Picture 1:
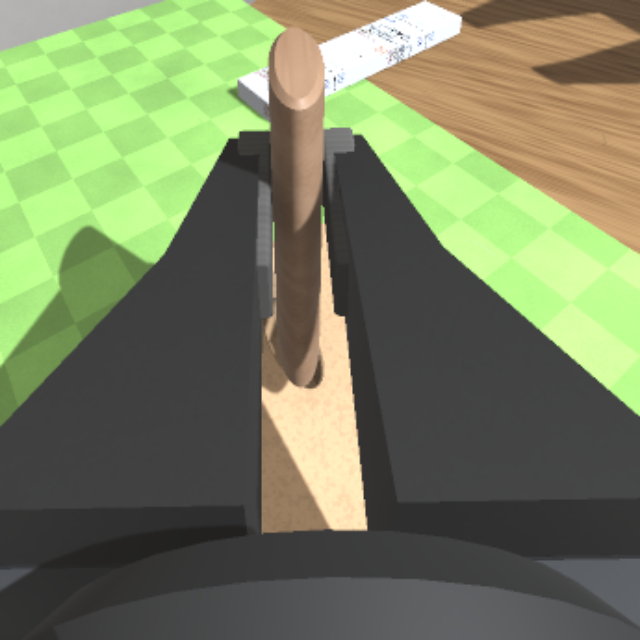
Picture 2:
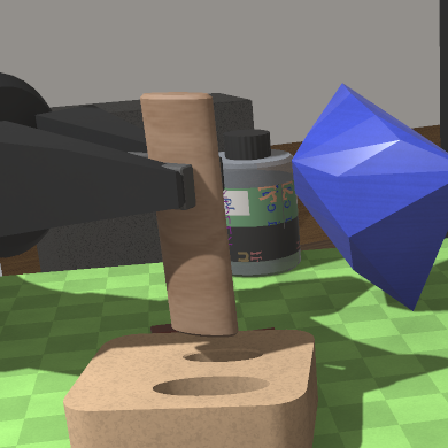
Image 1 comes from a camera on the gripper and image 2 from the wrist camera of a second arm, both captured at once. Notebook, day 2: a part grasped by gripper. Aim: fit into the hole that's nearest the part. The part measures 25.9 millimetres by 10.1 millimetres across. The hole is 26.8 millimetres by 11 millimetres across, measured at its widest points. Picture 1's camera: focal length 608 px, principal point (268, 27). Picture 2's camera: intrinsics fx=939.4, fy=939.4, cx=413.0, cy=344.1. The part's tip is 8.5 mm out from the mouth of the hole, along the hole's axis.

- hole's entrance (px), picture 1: (290, 338)
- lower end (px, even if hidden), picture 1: (298, 336)
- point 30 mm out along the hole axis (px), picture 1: (288, 257)
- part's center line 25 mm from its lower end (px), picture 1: (297, 267)
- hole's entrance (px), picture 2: (223, 355)
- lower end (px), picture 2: (205, 332)
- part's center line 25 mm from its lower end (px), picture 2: (196, 262)
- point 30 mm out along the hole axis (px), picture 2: (215, 272)
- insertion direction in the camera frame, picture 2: [0.02, 0.93, 0.37]
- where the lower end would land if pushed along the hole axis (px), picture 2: (207, 355)
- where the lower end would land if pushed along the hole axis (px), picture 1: (298, 357)

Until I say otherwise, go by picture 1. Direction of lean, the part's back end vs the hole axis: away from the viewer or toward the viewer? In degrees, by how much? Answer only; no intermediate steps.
1 deg toward

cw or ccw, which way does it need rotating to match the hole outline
ccw

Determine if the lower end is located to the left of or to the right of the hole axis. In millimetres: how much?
1.8 mm right

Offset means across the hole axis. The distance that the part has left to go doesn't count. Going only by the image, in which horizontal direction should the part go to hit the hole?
Leftward

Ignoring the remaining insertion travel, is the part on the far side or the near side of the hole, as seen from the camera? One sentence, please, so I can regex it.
It is on the near side.
